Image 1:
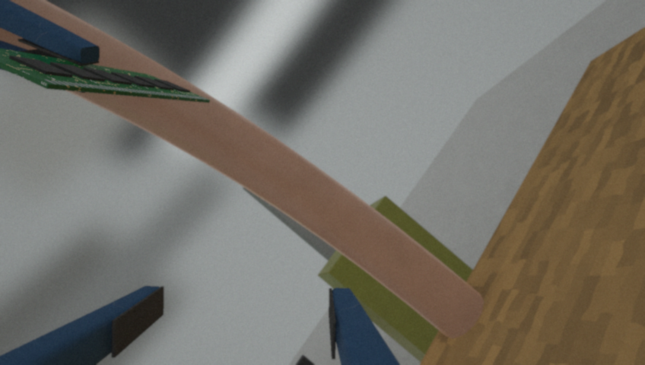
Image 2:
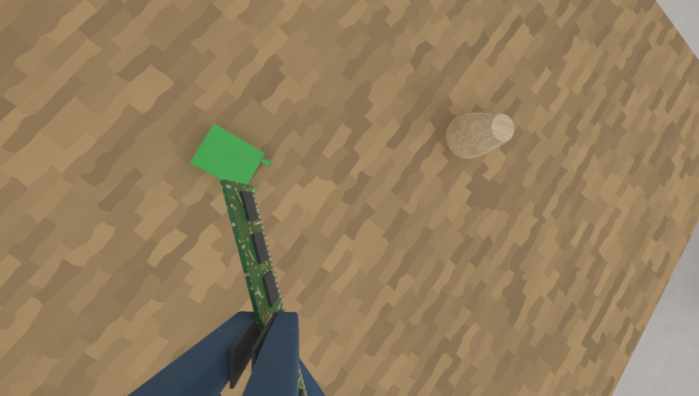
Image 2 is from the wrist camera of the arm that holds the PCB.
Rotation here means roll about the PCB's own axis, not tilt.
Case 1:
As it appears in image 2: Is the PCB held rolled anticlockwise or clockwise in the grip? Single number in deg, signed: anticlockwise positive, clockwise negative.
+16
